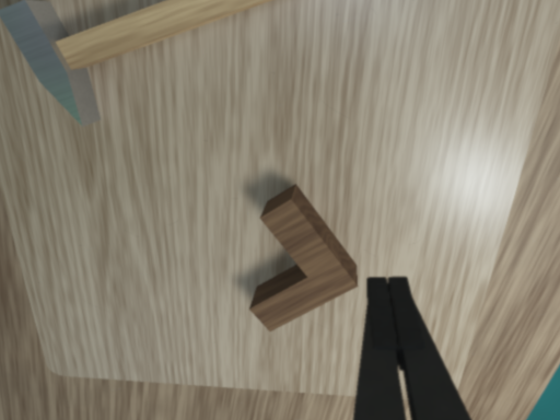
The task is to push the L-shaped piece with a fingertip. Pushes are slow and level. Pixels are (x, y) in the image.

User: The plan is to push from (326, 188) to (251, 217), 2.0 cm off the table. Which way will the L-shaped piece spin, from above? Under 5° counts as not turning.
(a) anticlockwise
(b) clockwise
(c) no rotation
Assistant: a
